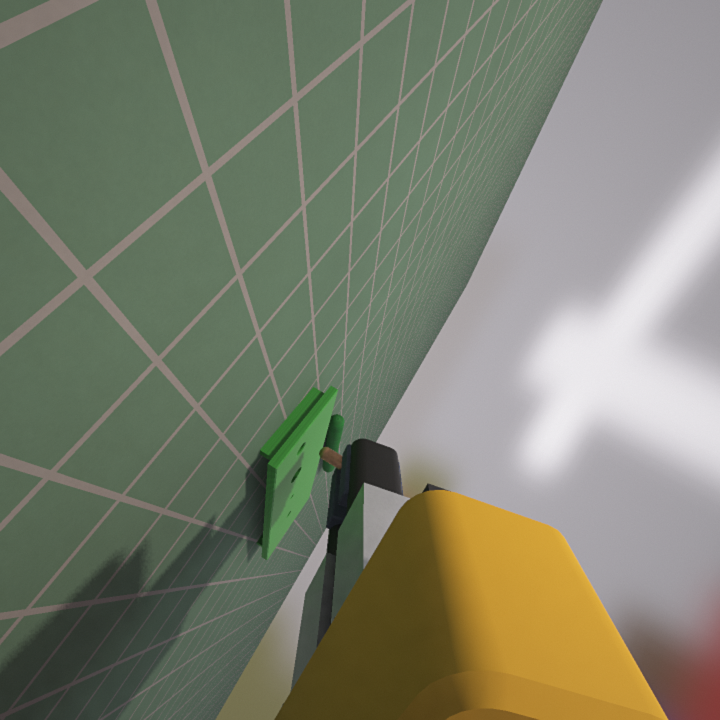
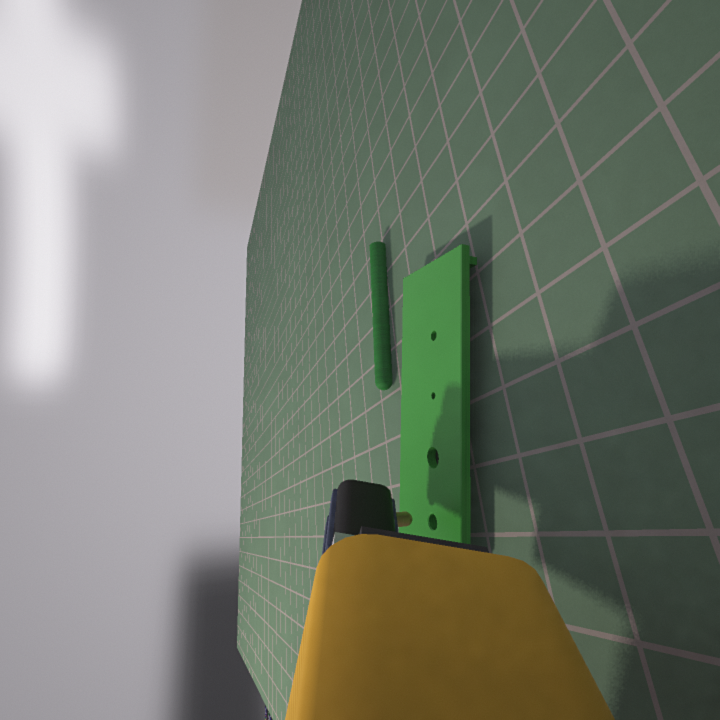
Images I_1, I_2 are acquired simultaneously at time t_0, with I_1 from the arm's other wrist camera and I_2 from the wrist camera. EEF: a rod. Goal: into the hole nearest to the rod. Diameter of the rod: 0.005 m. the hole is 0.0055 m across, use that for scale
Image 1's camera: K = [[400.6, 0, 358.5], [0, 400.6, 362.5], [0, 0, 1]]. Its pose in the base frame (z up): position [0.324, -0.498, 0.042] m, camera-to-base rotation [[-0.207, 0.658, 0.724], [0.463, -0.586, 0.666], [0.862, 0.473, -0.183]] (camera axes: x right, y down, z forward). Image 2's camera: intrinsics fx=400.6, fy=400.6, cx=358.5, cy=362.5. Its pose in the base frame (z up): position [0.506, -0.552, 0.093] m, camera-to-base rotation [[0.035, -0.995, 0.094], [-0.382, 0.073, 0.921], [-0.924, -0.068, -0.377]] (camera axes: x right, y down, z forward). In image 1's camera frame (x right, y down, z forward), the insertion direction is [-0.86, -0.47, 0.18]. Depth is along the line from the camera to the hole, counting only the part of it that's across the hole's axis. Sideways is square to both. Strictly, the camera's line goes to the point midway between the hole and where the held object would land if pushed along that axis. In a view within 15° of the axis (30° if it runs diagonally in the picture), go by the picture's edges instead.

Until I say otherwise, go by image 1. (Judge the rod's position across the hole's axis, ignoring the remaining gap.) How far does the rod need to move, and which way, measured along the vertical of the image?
3.4 mm toward the bottom
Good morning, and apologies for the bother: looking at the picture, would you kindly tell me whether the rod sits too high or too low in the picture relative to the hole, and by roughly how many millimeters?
Too high, by 3.4 mm
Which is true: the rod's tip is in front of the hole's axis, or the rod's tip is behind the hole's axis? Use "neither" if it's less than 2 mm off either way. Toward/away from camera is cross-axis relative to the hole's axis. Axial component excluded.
Behind
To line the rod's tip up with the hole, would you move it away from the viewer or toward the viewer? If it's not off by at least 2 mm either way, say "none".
Toward
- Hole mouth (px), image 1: [301, 449]
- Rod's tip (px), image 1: [320, 450]
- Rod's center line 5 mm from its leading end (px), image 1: [331, 456]
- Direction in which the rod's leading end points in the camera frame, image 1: [-0.86, -0.47, 0.18]
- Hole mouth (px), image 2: [432, 521]
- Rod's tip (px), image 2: [411, 518]
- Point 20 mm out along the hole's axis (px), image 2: [382, 526]
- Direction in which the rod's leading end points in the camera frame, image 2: [0.92, 0.07, 0.38]
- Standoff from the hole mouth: 6.2 mm
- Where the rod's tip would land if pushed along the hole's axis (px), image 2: [426, 517]
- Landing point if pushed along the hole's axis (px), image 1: [306, 442]
